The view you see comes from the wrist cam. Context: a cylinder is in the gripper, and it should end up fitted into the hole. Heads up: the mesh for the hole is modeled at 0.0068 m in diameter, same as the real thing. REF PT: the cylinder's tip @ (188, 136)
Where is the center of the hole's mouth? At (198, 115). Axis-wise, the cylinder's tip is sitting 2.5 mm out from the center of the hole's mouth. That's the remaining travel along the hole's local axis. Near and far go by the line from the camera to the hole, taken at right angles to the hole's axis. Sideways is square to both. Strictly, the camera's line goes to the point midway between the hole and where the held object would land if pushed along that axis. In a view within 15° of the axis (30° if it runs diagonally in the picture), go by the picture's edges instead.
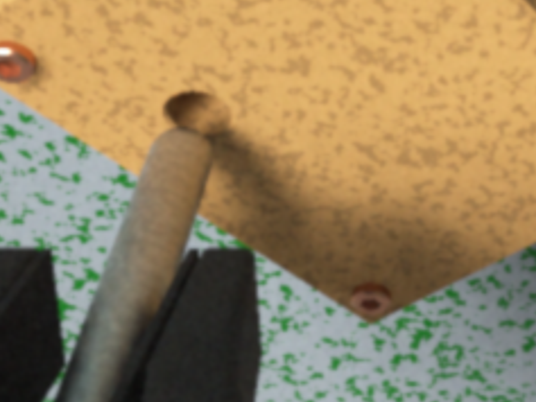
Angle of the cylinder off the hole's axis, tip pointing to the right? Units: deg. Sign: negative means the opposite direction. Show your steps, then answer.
Tip at (188, 136)
30 mm back along its center line: (100, 388)
If it were straight, that would be at (114, 397)
The difference has a component of 15.2 px to the left
At about 12.09 px/mm, that's 15.2 / 12.09 = 1.3 mm
Its tail end leans asin(1.3 / 30) = 2° that way, so its tip points to the right
Final answer: 2
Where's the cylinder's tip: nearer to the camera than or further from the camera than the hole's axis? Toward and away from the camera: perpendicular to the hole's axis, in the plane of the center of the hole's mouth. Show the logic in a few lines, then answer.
Tip at (188, 136), hole at (198, 115)
Gap along the axis ≈ 2.5 mm
Pushed straight in, it lands at (193, 118)
Its miss has a component of 4.1 px further from the camera
Scale that way ≈ 6.24 px/mm
Offset = 4.1 / 6.24 = 0.7 mm
Final answer: Further
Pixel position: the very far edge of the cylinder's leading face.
(185, 145)
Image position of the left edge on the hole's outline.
(166, 108)
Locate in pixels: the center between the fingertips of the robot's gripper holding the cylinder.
(127, 306)
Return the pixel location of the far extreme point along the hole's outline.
(192, 135)
